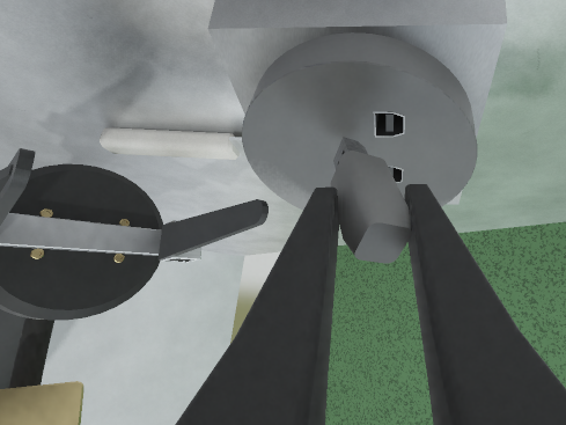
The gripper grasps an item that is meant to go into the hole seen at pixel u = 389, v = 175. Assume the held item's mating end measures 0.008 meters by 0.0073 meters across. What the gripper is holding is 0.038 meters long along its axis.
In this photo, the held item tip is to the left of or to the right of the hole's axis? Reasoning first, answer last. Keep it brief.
Tip at [349, 151], hole at [389, 175]
Gap along the axis ≈ 6.8 mm
Pushed straight in, it lands at [352, 135]
Its miss has a component of 41.2 px left
Scale that way ≈ 3.12 px/mm
Offset = 41.2 / 3.12 = 13.2 mm
Answer: Left

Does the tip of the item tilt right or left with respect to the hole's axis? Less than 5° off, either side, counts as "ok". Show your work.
Tip at [349, 151]
30 mm back along its center line: [373, 217]
If it were straight, that would be at [335, 243]
The difference has a component of 35.8 px right
At about 4.32 px/mm, that's 35.8 / 4.32 = 8.3 mm
Its tail end leans asin(8.3 / 30) = 16° that way, so its tip points left
Answer: Left

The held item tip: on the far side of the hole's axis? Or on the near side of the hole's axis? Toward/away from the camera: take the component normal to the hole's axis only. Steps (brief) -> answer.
Tip at [349, 151], hole at [389, 175]
Gap along the axis ≈ 6.8 mm
Pushed straight in, it lands at [352, 135]
Its miss has a component of 36.1 px to the near side
Scale that way ≈ 2.12 px/mm
Offset = 36.1 / 2.12 = 17.0 mm
Answer: Near side

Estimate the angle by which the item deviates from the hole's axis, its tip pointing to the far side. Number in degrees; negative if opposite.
18

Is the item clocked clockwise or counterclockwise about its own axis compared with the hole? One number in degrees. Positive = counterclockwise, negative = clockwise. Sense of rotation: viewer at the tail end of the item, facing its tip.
-28

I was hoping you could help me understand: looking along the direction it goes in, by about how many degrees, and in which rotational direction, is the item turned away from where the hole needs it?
28° clockwise
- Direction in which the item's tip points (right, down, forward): [-0.21, -0.59, 0.78]
